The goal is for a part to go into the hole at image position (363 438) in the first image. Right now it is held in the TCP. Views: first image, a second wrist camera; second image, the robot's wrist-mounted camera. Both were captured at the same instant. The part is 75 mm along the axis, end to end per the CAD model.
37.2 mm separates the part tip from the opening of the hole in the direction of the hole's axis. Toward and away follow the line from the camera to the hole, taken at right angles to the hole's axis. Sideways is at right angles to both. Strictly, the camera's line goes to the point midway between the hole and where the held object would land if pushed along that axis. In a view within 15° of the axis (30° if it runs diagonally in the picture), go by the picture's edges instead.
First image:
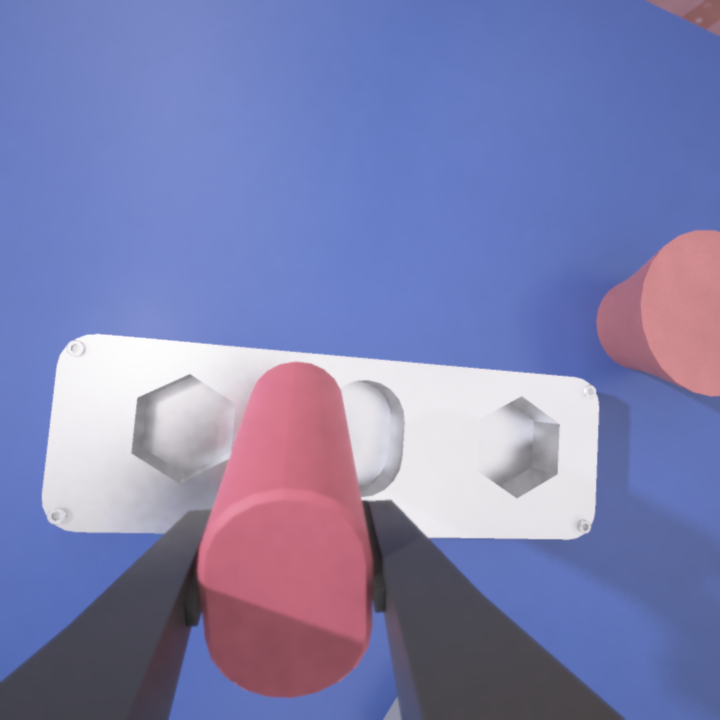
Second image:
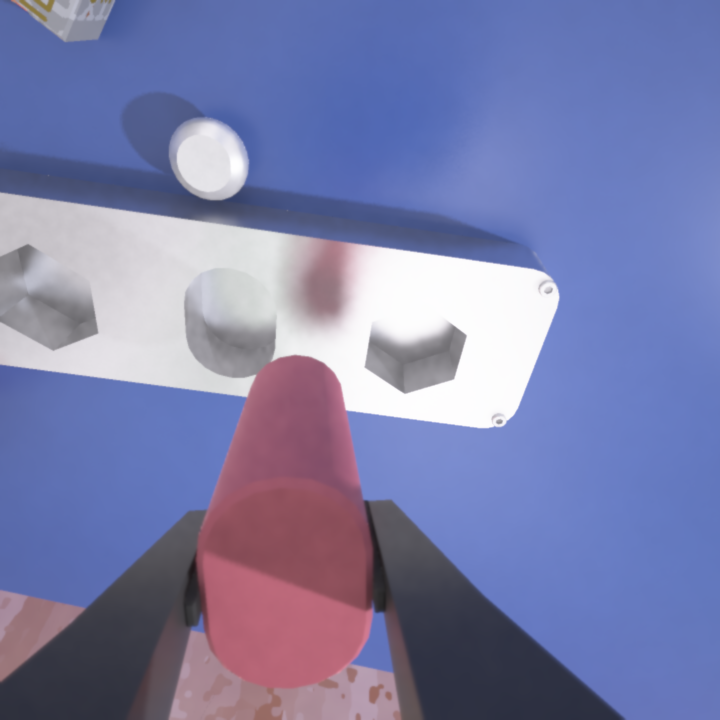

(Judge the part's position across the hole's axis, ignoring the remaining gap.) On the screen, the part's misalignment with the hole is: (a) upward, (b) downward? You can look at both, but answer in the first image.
(a) upward
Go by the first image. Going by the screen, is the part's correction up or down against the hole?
The correction is down on the screen.
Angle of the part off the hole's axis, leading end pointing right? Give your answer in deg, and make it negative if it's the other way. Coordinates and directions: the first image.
7
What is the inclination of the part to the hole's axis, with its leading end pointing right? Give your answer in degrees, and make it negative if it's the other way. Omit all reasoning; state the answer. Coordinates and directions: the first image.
7
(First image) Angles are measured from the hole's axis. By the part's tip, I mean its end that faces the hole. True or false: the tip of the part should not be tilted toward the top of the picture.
True
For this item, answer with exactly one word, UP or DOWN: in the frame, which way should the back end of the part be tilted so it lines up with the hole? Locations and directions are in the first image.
UP
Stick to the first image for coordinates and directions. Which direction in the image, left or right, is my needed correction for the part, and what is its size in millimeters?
Right, 28.8 mm
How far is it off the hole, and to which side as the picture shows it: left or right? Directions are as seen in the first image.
28.8 mm to the left
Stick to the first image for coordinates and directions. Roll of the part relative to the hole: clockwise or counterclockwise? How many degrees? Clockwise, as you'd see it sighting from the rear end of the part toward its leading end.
Counterclockwise, 8 degrees
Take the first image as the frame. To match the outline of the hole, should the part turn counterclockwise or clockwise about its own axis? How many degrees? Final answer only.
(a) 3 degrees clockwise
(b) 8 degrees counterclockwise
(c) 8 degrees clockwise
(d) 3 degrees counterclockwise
c
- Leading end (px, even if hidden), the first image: (297, 424)
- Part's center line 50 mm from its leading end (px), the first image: (292, 517)
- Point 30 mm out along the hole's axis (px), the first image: (384, 446)
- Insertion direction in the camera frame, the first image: [-0.22, 0.06, 0.97]
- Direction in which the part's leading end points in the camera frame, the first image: [-0.09, -0.26, 0.96]
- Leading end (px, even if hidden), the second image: (297, 418)
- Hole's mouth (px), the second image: (230, 326)
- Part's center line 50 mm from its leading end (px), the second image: (292, 508)
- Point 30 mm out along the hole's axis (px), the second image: (205, 376)
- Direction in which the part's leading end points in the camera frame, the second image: [-0.09, -0.26, 0.96]
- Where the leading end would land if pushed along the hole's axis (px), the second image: (312, 351)
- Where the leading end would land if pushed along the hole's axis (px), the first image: (287, 418)
